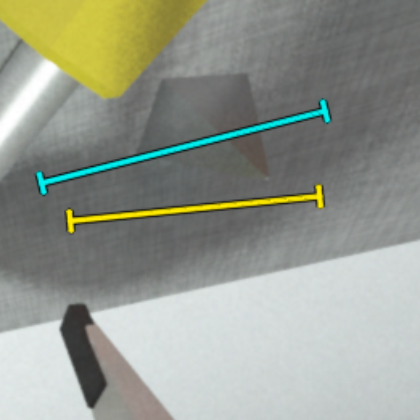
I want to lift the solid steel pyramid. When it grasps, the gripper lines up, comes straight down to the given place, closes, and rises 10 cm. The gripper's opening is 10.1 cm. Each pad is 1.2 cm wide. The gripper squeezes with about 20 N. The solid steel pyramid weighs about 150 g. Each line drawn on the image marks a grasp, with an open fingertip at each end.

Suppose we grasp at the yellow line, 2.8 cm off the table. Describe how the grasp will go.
The fingers miss it, and close on air.
